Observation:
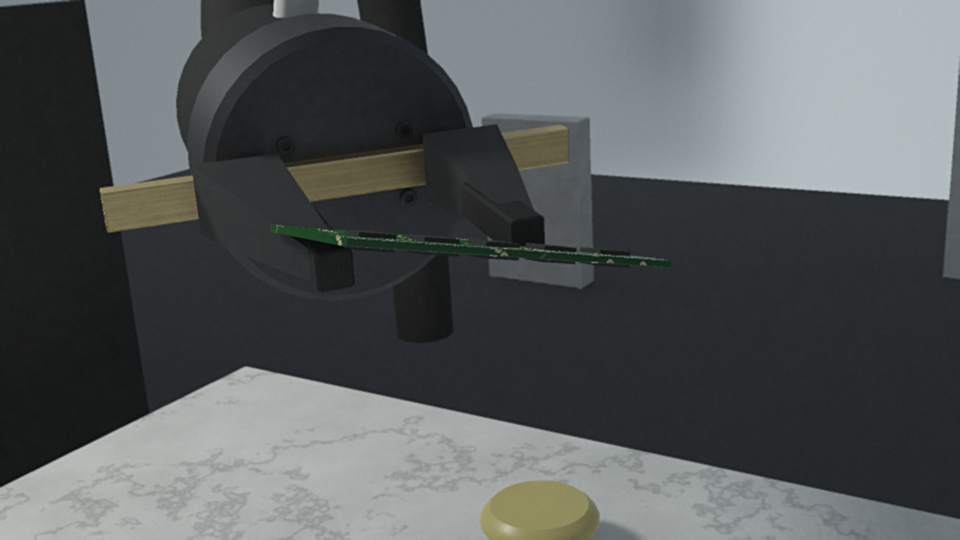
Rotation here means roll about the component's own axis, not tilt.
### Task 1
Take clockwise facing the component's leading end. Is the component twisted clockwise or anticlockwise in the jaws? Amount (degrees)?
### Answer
Clockwise, 13°
